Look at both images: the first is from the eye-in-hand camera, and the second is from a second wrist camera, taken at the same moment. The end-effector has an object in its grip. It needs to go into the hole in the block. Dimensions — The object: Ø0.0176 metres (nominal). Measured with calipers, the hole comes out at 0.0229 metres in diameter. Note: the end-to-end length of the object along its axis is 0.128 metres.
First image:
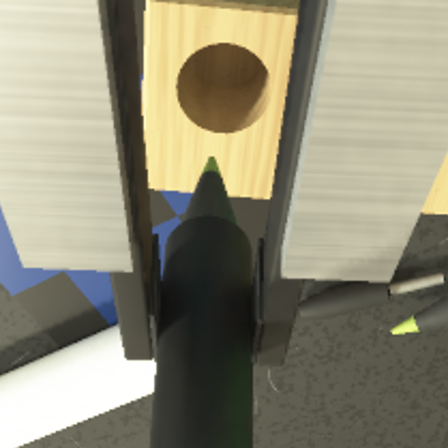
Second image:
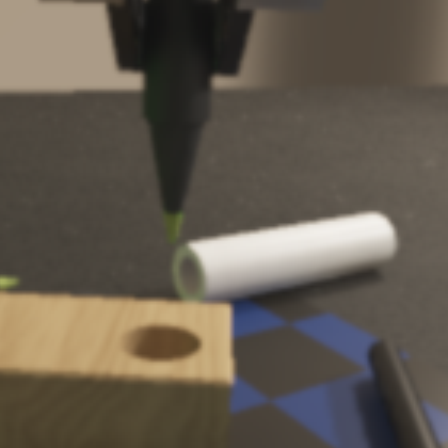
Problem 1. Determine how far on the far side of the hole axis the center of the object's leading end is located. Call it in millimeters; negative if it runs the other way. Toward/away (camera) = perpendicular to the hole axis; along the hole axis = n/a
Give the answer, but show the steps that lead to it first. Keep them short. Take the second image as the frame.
The second image: leading end at [172, 241], hole at [160, 342]
The first image: leading end at [211, 159], hole at [223, 89]
Let g be the gap along the axis, d the offset away from the second image's camera, and s the offset to the right in the second image
s ≈ 2.3 mm
In the second image it looks 26.2 mm out along the axis: 0.9 g + 0.43 d = 26.2
In the first image it looks 14.3 mm out along the axis: 0.48 g + 0.87 d - 0.01 s = 14.3
Solving: g = 28.9 mm, d = 0.5 mm
=> 0.5
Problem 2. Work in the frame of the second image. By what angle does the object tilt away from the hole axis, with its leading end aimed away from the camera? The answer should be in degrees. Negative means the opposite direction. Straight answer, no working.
0
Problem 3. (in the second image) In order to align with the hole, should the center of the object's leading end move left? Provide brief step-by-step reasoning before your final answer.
Leading end at [172, 241], hole at [160, 342]
Gap along the axis ≈ 28.8 mm
Pushed straight in, it lands at [168, 341]
Its miss has a component of 8.5 px right
Scale that way ≈ 3.65 px/mm
Offset = 8.5 / 3.65 = 2.3 mm
=> Yes
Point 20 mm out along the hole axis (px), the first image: [222, 136]
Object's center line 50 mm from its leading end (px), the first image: [206, 307]
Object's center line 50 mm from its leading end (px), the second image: [178, 50]
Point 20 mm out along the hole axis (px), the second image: [162, 273]
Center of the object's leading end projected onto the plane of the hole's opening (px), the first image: [214, 91]
